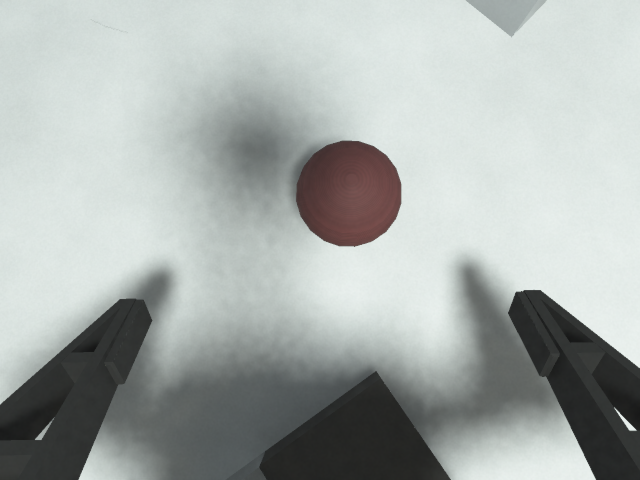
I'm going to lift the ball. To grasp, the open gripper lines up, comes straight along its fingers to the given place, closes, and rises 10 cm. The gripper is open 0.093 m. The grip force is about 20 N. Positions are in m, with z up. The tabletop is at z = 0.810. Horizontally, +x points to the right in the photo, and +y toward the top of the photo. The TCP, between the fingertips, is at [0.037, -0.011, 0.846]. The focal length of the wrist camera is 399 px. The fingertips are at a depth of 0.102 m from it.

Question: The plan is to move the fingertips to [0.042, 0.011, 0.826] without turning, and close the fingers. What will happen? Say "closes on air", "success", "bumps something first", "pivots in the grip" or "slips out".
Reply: slips out

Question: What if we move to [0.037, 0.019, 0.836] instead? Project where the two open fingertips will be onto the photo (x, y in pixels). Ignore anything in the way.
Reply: [171, 202] and [489, 194]

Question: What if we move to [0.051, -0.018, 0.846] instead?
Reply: [203, 336] and [570, 329]
